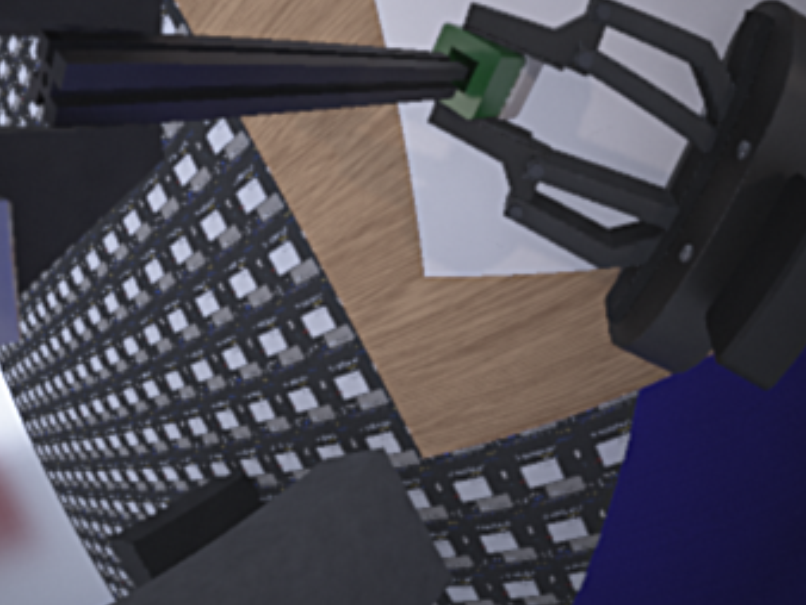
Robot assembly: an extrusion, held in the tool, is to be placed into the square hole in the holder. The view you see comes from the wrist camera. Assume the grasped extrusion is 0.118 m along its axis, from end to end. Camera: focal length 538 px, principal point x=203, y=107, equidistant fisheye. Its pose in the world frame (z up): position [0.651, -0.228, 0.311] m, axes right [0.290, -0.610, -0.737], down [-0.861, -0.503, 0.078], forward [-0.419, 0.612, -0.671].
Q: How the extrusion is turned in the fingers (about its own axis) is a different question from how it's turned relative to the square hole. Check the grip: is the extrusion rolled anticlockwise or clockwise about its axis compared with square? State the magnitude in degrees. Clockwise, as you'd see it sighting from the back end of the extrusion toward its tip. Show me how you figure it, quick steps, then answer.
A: Across its tip, its midline runs from x=439, y=90 to x=454, y=60
Square in the fingers, that would run from x=447, y=92 to x=446, y=57
So it's rolled about 32° clockwise
Answer: Clockwise, 32°
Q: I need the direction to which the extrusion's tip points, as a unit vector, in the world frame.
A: [0.00, -0.05, -1.00]
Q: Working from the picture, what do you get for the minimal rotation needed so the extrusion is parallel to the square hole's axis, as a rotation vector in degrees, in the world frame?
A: [-4, -1, 0]
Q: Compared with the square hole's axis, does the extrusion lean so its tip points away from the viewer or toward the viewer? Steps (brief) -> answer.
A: Tip at x=447, y=75
50 mm back along its center line: x=352, y=75
If it were straight, that would be at x=338, y=70
The difference has a component of 13.4 px toward the viewer
At about 3.54 px/mm, that's 13.4 / 3.54 = 3.8 mm
Its back end leans asin(3.8 / 50) = 4° that way, so its tip points away from the viewer
Answer: Away
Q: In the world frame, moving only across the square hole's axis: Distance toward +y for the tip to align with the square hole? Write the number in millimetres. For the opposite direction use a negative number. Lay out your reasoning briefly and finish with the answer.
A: Move toward the bottom of the picture ≈ -1.8 mm, along [-0.90, -0.43, 0.04]
Move away from the viewer ≈ -0.3 mm, along [-0.43, 0.89, -0.12]
y: -1.8 × -0.43 + -0.3 × 0.89 = 0.5 mm
Answer: +0.5
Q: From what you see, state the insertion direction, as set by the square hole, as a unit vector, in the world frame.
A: [0.01, -0.13, -0.99]
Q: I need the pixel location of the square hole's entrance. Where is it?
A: x=458, y=69
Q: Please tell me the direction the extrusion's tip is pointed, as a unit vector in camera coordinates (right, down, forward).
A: [0.77, -0.05, 0.64]
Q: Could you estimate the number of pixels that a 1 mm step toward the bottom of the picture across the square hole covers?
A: 3.4
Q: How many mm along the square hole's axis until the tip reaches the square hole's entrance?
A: 6.1 mm
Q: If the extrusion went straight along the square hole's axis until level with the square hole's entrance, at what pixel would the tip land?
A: x=456, y=75
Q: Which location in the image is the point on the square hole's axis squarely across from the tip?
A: x=448, y=69
